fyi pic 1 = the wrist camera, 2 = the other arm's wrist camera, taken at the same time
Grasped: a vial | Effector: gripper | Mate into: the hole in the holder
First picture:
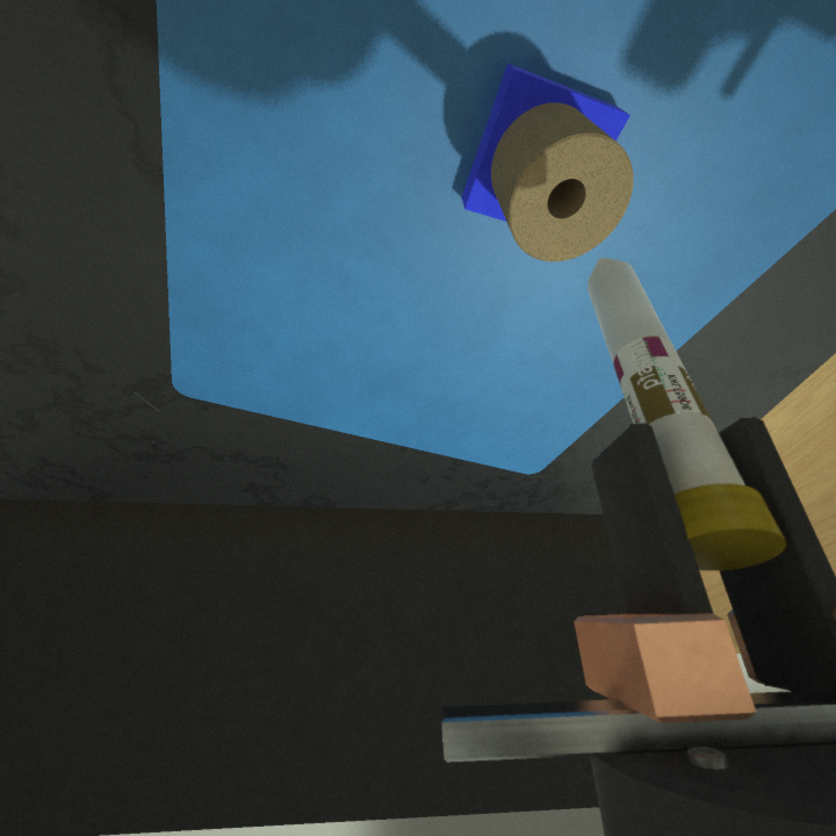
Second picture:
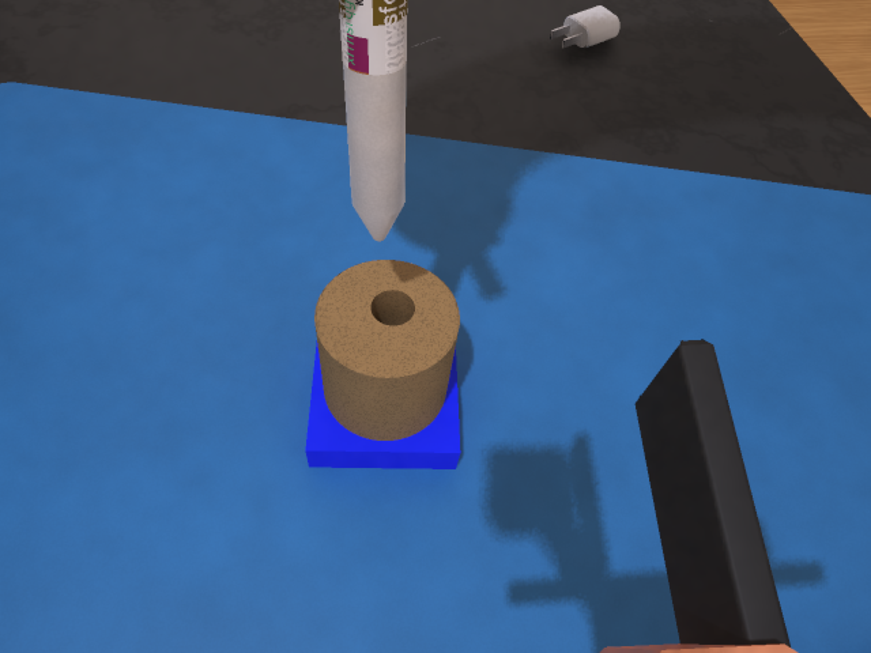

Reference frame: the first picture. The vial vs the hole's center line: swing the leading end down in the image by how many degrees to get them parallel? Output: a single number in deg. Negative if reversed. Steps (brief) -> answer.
Leading end at (602, 262)
50 mm back along its center line: (637, 344)
If it were straight, that would be at (659, 345)
The difference has a component of 0.6 px up in the image
At about 3.06 px/mm, that's 0.6 / 3.06 = 0.2 mm
Its back end leans asin(0.2 / 50) = 0° that way
=> 0

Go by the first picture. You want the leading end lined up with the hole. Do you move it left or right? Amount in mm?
left, 3.3 mm

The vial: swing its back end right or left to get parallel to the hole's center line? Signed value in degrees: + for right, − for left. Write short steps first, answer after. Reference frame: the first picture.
Leading end at (602, 262)
50 mm back along its center line: (637, 344)
If it were straight, that would be at (659, 345)
The difference has a component of 21.7 px left
At about 3.34 px/mm, that's 21.7 / 3.34 = 6.5 mm
Its back end leans asin(6.5 / 50) = 7° that way, so its leading end points right
=> +7

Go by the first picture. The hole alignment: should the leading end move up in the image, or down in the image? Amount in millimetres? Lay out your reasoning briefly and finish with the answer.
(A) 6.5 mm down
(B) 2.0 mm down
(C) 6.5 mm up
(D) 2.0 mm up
Leading end at (602, 262), hole at (566, 199)
Gap along the axis ≈ 43.5 mm
Pushed straight in, it lands at (569, 214)
Its miss has a component of 15.9 px down in the image
Scale that way ≈ 2.46 px/mm
Offset = 15.9 / 2.46 = 6.5 mm
=> C

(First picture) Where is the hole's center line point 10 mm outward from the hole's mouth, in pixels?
(573, 208)

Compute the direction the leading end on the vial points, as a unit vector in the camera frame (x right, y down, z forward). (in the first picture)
[0.10, -0.74, 0.66]

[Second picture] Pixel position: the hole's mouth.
(392, 307)

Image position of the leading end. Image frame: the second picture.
(379, 237)

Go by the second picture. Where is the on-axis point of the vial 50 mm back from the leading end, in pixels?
(375, 84)

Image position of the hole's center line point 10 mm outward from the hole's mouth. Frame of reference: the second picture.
(393, 291)

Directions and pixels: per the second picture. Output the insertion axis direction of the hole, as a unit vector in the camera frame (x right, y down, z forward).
[-0.08, 0.57, 0.82]

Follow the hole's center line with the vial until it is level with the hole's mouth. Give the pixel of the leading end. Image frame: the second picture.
(378, 318)

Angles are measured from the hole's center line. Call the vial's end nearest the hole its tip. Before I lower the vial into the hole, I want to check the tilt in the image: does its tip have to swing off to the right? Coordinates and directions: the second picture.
No

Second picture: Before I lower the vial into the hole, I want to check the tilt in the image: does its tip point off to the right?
Yes

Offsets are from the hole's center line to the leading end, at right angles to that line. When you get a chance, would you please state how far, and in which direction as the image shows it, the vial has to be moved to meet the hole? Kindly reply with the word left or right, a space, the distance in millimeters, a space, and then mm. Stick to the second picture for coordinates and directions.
right 5.3 mm

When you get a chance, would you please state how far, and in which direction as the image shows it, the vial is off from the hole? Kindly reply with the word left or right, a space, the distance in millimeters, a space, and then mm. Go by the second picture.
left 5.3 mm
